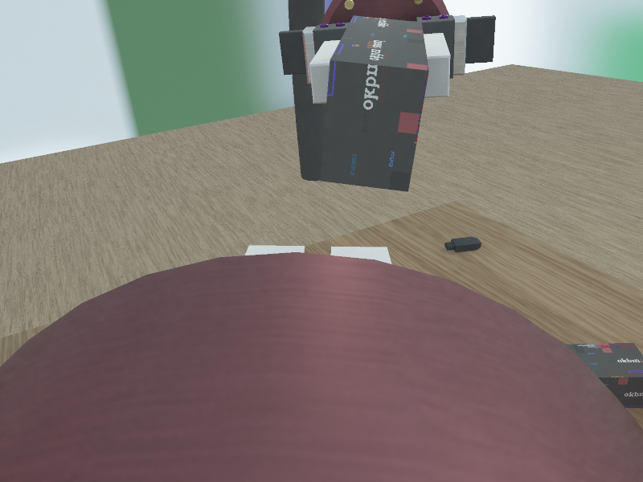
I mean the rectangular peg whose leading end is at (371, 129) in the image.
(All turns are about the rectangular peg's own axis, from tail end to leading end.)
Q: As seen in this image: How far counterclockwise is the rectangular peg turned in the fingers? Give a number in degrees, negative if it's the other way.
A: -9
